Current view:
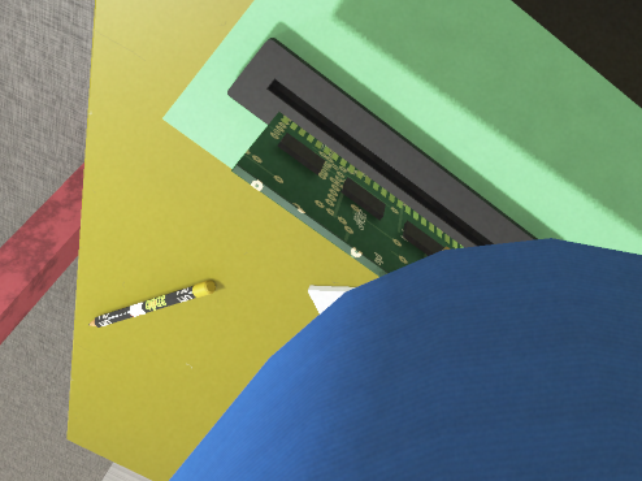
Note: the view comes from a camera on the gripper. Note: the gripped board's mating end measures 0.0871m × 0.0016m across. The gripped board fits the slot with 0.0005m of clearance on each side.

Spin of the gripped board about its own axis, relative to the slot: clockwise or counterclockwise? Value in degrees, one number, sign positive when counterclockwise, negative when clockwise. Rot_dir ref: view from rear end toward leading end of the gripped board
1.0
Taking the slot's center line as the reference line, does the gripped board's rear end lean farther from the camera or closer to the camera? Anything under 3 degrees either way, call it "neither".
neither
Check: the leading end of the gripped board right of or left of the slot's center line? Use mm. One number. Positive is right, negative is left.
3
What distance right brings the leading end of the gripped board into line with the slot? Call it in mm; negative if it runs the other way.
-3
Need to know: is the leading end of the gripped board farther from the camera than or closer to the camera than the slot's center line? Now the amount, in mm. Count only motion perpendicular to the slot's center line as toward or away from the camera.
3 mm farther
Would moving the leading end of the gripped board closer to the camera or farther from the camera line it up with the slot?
closer
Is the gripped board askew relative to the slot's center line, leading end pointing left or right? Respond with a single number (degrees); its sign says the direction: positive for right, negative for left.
5.8
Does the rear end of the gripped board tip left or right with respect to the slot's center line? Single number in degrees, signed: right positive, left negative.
-5.8
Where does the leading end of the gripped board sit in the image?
[450, 241]
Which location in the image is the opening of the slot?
[428, 201]
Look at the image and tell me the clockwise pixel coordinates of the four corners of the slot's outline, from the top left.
[279, 82], [572, 303], [565, 311], [271, 91]
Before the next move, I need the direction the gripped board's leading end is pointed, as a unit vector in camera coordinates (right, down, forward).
[0.00, -0.22, 0.98]
